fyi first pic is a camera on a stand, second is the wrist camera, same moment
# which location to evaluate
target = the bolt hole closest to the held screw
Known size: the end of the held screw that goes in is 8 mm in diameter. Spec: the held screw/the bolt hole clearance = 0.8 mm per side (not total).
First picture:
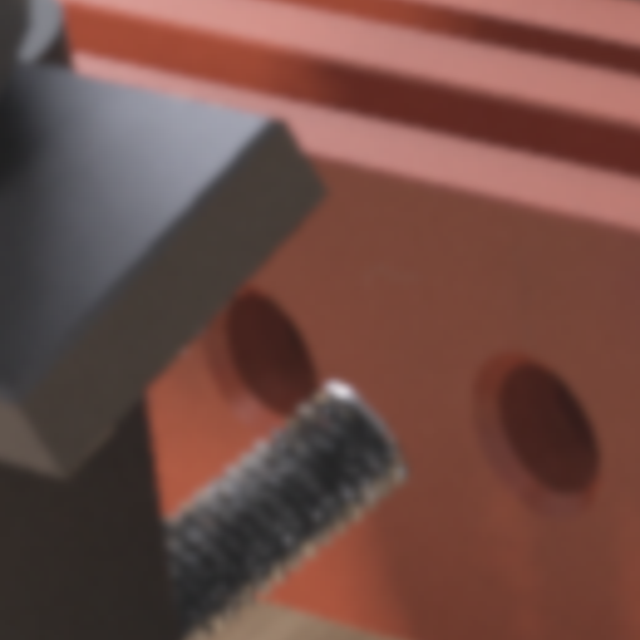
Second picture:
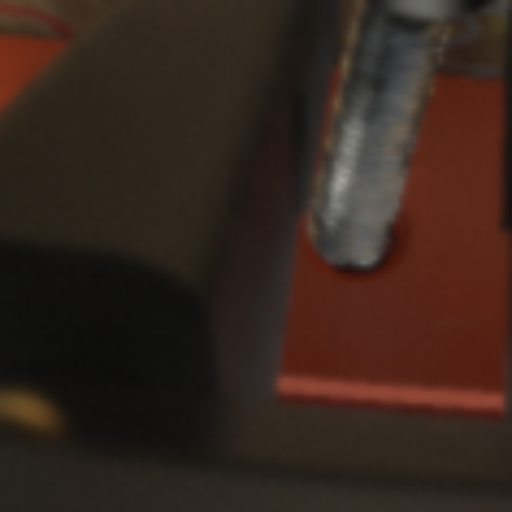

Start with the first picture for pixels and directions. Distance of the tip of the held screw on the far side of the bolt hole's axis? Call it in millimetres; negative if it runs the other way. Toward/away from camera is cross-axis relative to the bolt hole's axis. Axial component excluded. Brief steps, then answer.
The first picture: leading end at (368, 432), bolt hole at (535, 435)
The second picture: leading end at (347, 235), bolt hole at (355, 230)
Let g be the gap along the axis, d the offset away from the first picture's camera, and s the offset downward in the first picture
s ≈ -5.1 mm
In the first picture it looks 9.3 mm out along the axis: 0.8 g + 0.6 d + 0.01 s = 9.3
In the second picture it looks -0.9 mm across the axis (right is positive): 0.94 d - 0.34 s = -0.9
Solving: g = 13.8 mm, d = -2.8 mm
=> -2.8
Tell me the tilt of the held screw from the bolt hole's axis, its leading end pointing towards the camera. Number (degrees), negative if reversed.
17
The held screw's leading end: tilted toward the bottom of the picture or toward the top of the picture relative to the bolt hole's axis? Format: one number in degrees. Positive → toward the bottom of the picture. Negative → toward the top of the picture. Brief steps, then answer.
Leading end at (368, 432)
10 mm back along its center line: (252, 527)
If it were straight, that would be at (252, 491)
The difference has a component of 31.8 px toward the bottom of the picture
At about 15.9 px/mm, that's 31.8 / 15.9 = 2.0 mm
Its back end leans asin(2.0 / 10) = 12° that way, so its leading end points toward the top of the picture
=> -12
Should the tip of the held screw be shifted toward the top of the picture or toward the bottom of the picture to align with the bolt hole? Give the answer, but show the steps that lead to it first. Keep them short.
Leading end at (368, 432), bolt hole at (535, 435)
Gap along the axis ≈ 13.8 mm
Pushed straight in, it lands at (522, 355)
Its miss has a component of 78.1 px toward the top of the picture
Scale that way ≈ 15.19 px/mm
Offset = 78.1 / 15.19 = 5.1 mm
=> Down
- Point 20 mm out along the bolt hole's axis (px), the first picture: (313, 551)
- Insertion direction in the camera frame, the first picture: [0.62, -0.39, 0.68]
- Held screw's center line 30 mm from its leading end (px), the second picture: (404, 11)
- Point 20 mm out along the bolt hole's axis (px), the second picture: (350, 154)
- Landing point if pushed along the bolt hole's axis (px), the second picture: (351, 281)
